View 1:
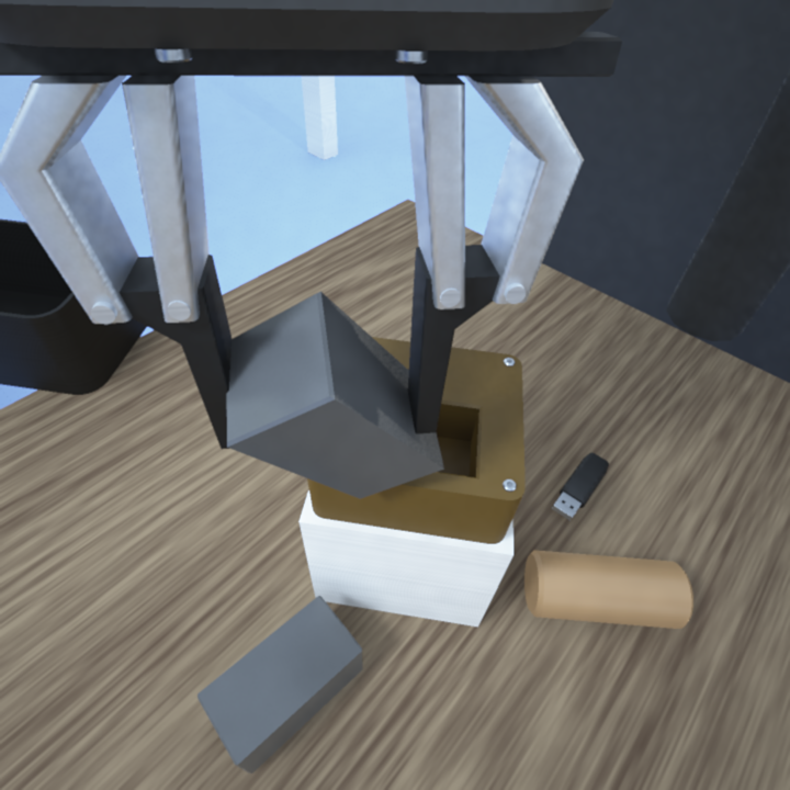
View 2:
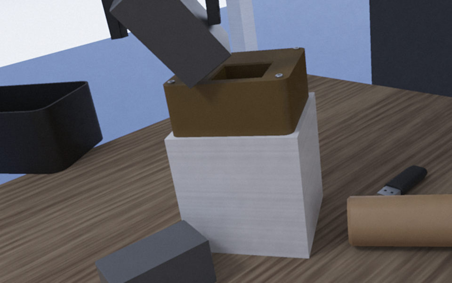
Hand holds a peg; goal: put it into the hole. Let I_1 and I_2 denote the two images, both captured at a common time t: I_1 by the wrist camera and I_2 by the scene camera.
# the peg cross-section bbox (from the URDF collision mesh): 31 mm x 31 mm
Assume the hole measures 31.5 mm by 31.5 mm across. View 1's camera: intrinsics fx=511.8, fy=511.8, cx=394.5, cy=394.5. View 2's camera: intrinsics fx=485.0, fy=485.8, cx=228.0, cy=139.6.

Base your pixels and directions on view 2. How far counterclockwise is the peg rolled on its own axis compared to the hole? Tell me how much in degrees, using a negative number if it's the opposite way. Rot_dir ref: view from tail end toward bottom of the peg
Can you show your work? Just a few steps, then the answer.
Across its bottom, its midline runs from [191, 76] to [229, 45]
Matched to the hole, that would run from [192, 73] to [229, 48]
So it's rolled about 16° counterclockwise
Answer: +16
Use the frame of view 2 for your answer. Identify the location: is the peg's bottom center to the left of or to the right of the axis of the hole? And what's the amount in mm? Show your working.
Bottom at [210, 61], hole at [241, 70]
Gap along the axis ≈ 10.8 mm
Pushed straight in, it lands at [213, 78]
Its miss has a component of 29.2 px left
Scale that way ≈ 1.67 px/mm
Offset = 29.2 / 1.67 = 17.5 mm
Answer: 17.5 mm left
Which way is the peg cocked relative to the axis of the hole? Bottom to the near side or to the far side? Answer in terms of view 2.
Far side
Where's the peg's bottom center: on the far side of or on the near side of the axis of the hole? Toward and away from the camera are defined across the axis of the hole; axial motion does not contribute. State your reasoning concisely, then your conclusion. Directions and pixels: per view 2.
View 2: bottom at [210, 61], hole at [241, 70]
View 1: bottom at [394, 441], hole at [435, 433]
Let g be the gap along the axis, d the offset away from view 2's camera, and s the offset to the right in view 2
s ≈ -17.5 mm
In view 2 it looks 7.9 mm out along the axis: 0.96 g + 0.26 d + 0.01 s = 7.9
In view 1 it looks -4.9 mm out along the axis: 0.61 g + 0.74 d + 0.28 s = -4.9
Solving: g = 10.8 mm, d = -8.9 mm
Answer: Near side
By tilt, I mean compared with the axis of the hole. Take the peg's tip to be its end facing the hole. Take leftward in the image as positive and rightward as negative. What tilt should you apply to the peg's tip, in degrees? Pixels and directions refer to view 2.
33°
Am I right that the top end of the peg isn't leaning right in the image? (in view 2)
Yes
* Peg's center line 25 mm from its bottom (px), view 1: [353, 416]
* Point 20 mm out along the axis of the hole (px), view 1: [441, 397]
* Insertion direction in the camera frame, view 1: [-0.04, 0.66, 0.75]
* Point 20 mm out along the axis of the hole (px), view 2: [236, 37]
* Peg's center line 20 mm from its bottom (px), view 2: [186, 37]
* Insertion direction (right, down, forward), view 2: [0.15, 0.91, 0.39]
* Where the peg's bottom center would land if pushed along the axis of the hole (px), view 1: [392, 459]
